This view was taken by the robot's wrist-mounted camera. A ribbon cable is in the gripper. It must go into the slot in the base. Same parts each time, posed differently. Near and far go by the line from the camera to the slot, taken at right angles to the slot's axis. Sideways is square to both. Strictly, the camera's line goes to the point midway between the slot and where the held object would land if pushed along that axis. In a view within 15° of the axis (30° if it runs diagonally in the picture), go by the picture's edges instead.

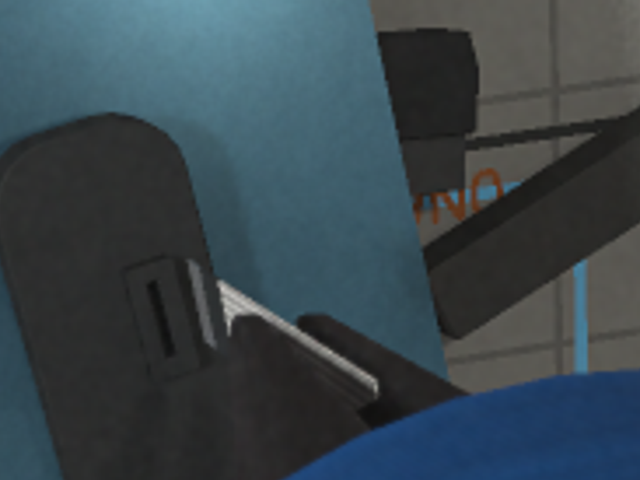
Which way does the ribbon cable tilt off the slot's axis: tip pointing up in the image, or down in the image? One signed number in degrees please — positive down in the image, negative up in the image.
0

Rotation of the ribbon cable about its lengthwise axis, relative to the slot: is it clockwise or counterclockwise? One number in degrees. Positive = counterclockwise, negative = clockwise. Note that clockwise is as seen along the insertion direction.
-2

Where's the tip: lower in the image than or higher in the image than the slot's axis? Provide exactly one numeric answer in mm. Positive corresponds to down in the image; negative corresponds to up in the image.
-8

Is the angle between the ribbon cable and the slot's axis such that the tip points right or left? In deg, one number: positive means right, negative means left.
0

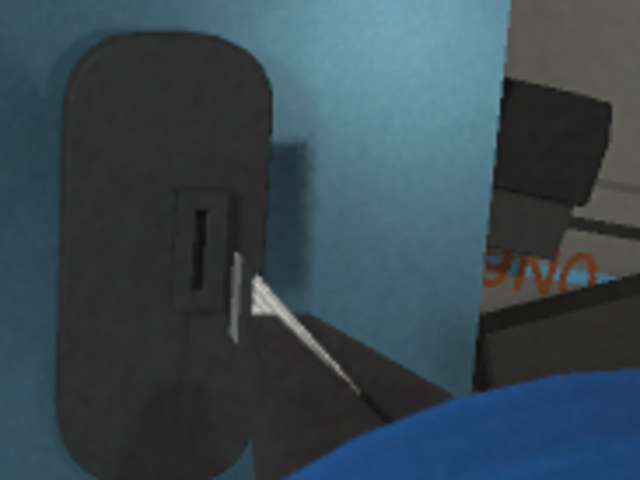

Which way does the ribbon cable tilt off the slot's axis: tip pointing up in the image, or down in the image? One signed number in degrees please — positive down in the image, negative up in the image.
0

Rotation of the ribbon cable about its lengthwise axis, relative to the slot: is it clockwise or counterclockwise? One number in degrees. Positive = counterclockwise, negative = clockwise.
0

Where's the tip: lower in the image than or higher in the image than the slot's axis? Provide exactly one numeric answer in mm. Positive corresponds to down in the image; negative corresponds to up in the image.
0

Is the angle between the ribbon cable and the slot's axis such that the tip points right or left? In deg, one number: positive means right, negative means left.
0

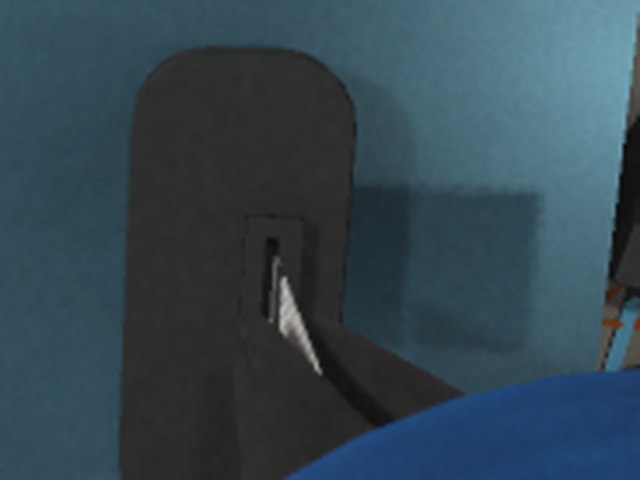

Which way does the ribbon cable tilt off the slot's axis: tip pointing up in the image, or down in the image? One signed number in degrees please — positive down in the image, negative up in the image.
0

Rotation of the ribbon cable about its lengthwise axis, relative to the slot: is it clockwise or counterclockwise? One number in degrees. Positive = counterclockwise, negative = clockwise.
0

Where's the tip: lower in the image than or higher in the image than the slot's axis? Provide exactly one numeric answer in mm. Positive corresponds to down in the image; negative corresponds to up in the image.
0

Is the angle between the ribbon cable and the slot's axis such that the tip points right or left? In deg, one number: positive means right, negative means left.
0

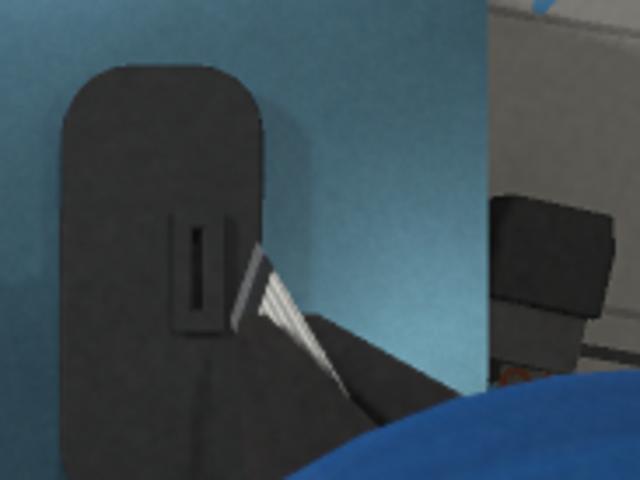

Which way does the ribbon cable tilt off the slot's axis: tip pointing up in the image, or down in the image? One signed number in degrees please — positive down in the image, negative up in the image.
-19

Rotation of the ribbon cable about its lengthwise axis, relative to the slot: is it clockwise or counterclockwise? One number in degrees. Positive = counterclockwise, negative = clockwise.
-14

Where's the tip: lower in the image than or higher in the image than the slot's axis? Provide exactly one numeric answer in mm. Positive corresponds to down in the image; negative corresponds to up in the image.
+2

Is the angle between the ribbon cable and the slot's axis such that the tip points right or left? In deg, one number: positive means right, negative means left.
+1

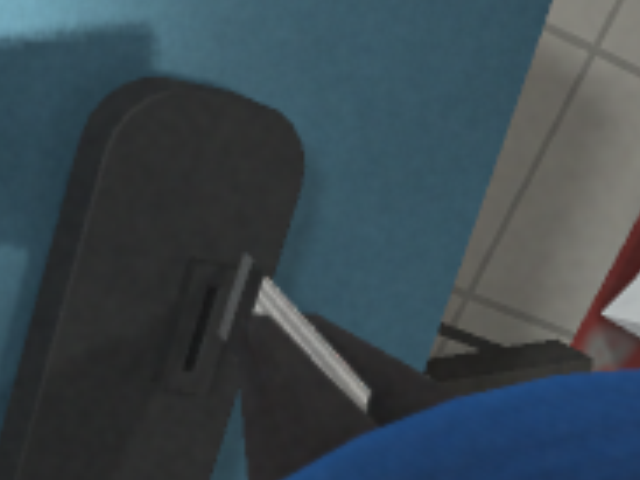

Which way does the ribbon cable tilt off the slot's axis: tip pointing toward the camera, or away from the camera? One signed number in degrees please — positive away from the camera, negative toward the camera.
+16

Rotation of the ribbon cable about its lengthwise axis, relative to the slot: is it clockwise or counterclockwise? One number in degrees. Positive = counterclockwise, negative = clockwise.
-1

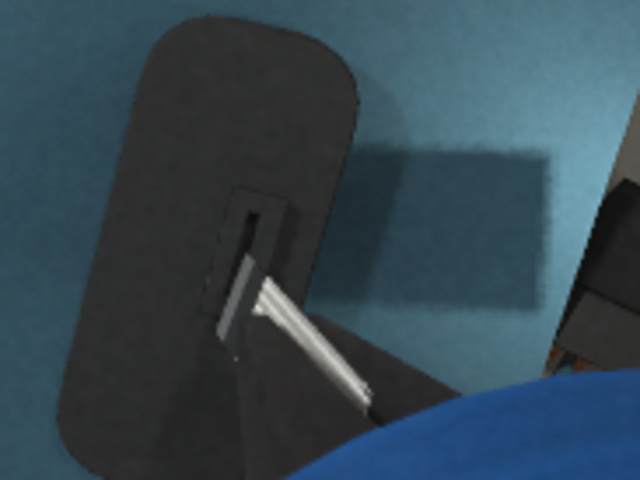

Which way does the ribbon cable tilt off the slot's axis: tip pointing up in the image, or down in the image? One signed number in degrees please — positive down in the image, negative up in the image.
-2

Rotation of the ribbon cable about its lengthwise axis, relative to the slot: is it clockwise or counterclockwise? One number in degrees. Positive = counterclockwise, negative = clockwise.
-5

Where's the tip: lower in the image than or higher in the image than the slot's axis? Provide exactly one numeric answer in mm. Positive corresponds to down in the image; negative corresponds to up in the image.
+2

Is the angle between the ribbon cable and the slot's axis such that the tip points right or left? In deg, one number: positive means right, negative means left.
-9

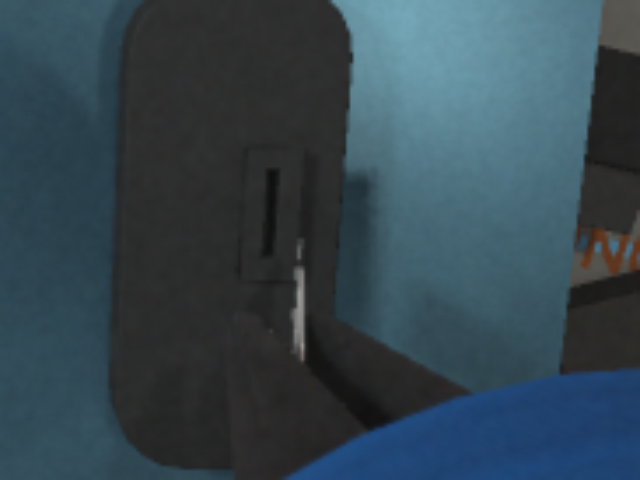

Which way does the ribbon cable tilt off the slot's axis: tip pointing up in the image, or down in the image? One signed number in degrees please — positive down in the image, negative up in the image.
-6

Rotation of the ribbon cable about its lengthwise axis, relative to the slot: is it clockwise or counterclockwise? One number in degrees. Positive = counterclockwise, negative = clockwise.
0

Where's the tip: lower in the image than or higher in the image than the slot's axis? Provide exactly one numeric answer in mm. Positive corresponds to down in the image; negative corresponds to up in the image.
+6

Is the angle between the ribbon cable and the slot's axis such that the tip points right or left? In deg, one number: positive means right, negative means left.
+14

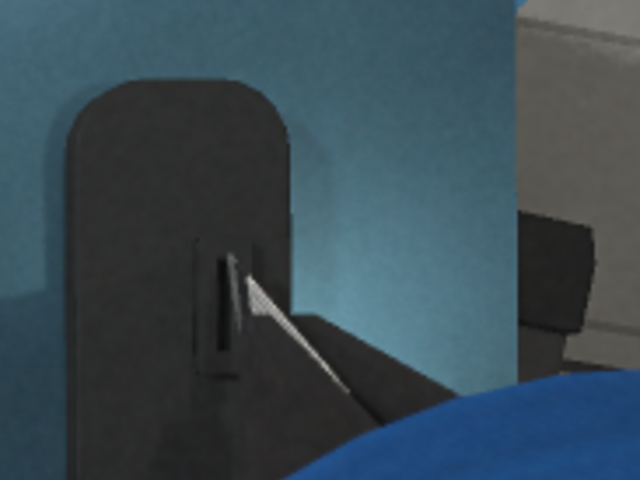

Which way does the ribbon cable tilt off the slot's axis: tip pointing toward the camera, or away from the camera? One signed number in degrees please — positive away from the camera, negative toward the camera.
+3

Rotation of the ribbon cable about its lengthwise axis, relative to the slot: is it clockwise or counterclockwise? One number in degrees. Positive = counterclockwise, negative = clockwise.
+11

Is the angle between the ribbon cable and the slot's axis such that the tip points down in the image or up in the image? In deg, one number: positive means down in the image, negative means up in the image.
-15
